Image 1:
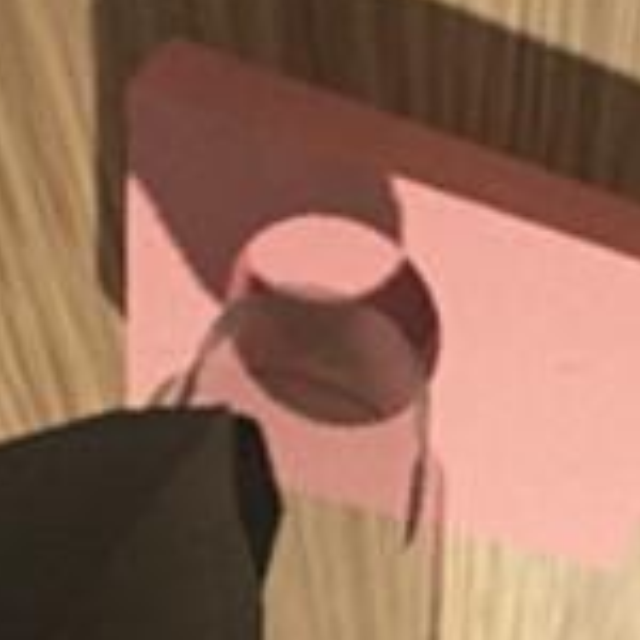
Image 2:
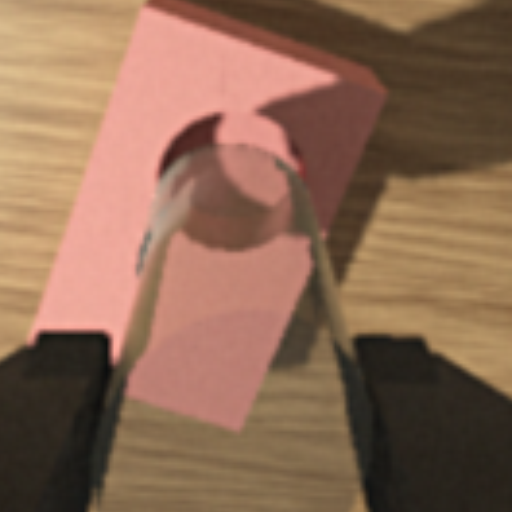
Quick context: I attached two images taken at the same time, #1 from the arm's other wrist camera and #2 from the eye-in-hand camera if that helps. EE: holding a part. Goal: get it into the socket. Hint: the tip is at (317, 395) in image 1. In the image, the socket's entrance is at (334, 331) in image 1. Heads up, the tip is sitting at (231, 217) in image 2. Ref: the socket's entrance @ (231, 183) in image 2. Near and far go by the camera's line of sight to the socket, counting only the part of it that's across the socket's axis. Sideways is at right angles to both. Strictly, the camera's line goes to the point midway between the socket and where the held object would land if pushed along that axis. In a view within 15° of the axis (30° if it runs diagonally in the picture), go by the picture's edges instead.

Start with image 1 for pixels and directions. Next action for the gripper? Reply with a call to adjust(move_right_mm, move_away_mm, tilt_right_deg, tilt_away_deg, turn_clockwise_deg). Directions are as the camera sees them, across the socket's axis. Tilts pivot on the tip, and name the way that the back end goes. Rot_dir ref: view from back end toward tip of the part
adjust(0.0, 0.0, 0, 0, 0)
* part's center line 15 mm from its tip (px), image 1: (295, 480)
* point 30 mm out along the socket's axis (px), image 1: (293, 487)
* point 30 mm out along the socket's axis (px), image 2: (230, 270)
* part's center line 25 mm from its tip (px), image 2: (230, 305)
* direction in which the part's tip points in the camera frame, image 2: [0.03, -0.27, 0.96]
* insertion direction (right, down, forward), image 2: [0.03, -0.27, 0.96]
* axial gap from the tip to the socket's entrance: 13.8 mm
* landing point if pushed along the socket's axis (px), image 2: (231, 183)
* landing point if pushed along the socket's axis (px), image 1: (334, 331)
